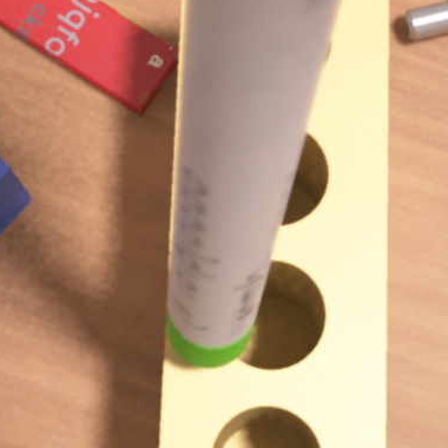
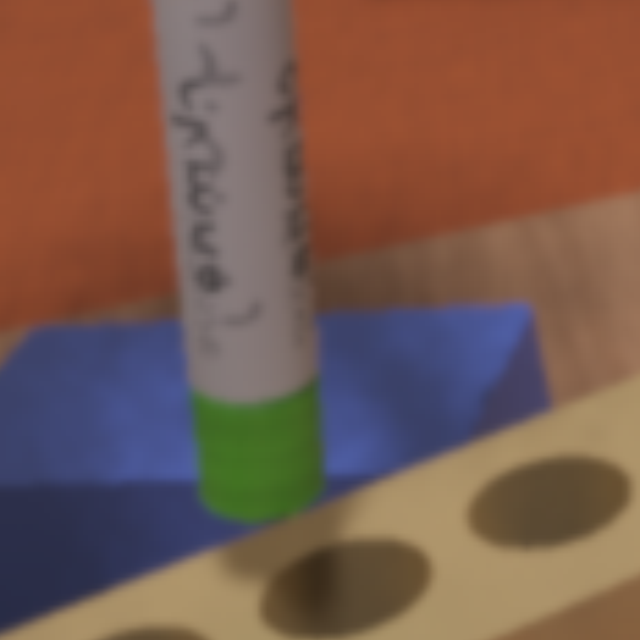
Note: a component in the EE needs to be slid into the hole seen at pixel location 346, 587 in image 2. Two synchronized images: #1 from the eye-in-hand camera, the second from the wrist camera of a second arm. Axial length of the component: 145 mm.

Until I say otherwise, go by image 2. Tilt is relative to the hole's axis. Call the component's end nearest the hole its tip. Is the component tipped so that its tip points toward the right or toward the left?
Its tip points toward the left.
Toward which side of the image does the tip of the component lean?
Left
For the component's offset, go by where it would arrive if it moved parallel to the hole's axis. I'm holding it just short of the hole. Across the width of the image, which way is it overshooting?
To the left.
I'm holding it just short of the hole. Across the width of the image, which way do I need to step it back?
To the right.
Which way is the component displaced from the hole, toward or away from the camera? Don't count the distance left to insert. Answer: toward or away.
away
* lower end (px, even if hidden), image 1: [208, 329]
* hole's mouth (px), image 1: [271, 314]
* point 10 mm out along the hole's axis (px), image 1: [271, 305]
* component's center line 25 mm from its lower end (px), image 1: [216, 283]
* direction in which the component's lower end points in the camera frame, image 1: [-0.07, 0.39, 0.92]
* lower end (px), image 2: [263, 494]
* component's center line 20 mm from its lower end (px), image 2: [249, 321]
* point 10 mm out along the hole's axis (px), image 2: [325, 504]
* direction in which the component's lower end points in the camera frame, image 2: [0.00, 0.92, 0.39]
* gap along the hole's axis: 8.2 mm
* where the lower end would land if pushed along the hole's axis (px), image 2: [281, 560]
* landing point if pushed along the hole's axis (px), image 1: [210, 335]
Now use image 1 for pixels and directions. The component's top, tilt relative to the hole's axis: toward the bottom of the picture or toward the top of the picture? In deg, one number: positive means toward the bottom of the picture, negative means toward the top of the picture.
-7
